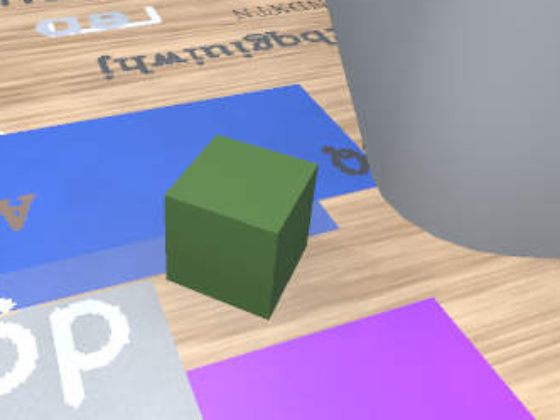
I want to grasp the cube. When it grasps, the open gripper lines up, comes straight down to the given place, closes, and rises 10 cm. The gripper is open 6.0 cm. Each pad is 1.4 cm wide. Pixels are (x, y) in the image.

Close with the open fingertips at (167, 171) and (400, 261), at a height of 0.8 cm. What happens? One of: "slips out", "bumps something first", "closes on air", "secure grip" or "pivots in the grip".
secure grip
